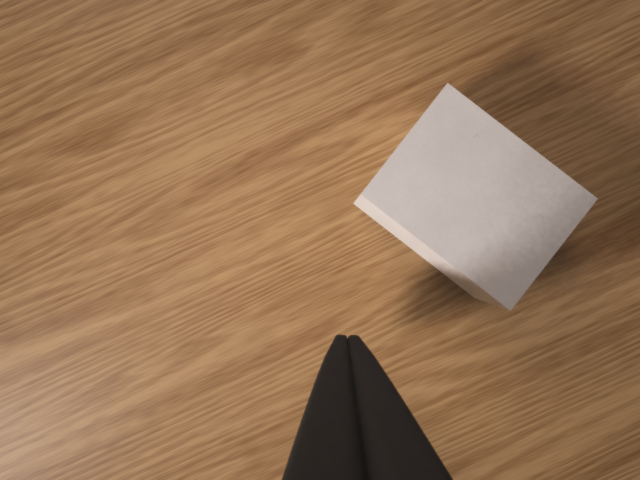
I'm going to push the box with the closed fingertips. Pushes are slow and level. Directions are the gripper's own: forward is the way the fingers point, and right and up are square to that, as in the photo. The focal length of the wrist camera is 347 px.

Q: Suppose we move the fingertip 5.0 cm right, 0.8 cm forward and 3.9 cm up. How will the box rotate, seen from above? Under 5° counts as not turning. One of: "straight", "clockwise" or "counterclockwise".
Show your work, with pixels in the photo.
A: The push goes from [346, 354] to [496, 243].
In the photo, it goes mostly right.
The center of mass is at [462, 201]. Projected to the push's height, it's at [467, 199].
The push's line passes below the center of mass.
Pushing right, below the center of mass, turns it counterclockwise.
Answer: counterclockwise

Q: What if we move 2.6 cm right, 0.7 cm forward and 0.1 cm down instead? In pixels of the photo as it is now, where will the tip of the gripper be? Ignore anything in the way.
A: [417, 350]

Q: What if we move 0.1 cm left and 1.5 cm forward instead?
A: [341, 333]
